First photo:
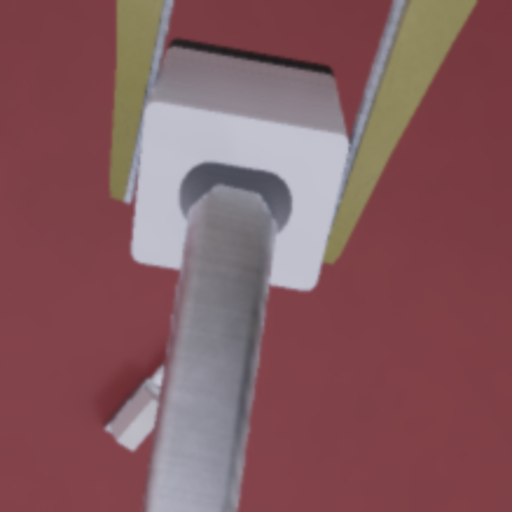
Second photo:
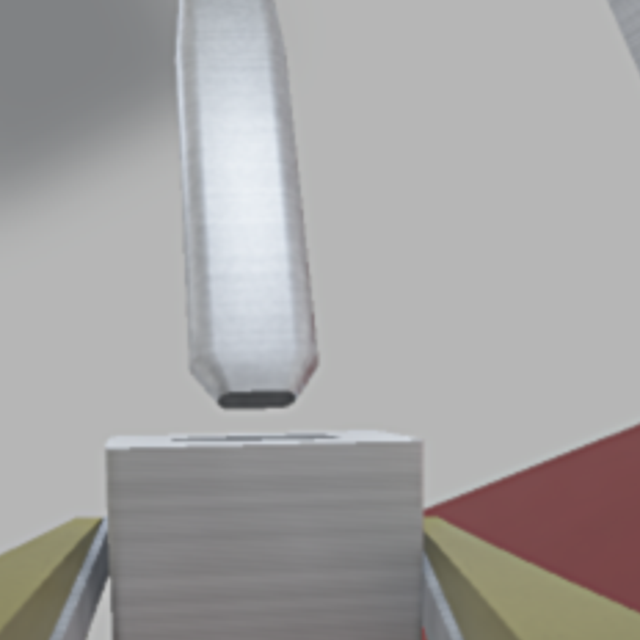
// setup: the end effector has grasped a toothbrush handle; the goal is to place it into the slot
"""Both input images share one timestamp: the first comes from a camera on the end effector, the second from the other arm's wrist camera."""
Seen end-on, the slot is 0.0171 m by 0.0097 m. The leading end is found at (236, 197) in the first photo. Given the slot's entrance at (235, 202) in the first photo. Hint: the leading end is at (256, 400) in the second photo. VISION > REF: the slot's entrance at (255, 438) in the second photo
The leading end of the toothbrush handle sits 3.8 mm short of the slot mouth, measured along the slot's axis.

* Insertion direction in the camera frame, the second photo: [0.02, 0.99, 0.14]
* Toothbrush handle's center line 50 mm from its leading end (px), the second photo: (229, 41)

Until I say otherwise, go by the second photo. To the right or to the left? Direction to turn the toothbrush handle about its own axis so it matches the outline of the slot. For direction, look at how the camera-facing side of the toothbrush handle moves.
Right

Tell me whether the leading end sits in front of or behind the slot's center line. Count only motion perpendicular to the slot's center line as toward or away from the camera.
In front

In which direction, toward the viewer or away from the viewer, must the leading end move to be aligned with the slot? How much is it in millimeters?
Away, 2 mm
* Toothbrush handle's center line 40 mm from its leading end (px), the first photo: (198, 452)
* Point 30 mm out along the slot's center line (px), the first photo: (229, 281)

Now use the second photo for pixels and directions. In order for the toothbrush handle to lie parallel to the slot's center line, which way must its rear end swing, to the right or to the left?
Right

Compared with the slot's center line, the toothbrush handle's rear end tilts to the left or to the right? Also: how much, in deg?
Left, 2.7 degrees
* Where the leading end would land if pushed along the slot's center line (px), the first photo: (237, 188)

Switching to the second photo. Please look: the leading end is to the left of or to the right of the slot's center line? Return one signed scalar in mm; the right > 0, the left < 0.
0
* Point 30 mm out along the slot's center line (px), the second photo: (249, 124)
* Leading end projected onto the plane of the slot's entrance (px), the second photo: (257, 439)

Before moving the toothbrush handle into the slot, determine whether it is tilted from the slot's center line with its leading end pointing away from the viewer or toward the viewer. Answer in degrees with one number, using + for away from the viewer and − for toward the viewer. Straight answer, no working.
-33.6

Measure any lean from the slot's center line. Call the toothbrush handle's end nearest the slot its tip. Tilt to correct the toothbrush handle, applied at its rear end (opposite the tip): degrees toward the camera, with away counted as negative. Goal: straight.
33.6°
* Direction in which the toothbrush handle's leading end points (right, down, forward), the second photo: [0.07, 0.90, -0.43]

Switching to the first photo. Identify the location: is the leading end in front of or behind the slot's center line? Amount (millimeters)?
In front, 2 mm

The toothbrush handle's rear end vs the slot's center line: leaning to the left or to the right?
Left
